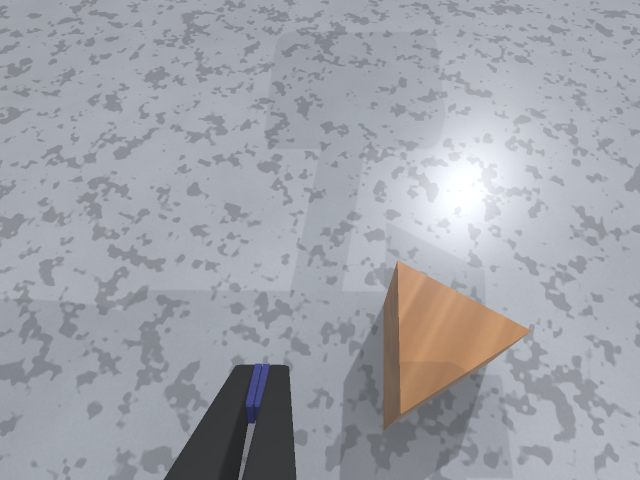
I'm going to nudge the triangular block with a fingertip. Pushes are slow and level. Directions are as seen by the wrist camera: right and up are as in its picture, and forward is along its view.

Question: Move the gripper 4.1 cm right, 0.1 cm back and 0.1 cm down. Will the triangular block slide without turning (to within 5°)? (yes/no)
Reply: no
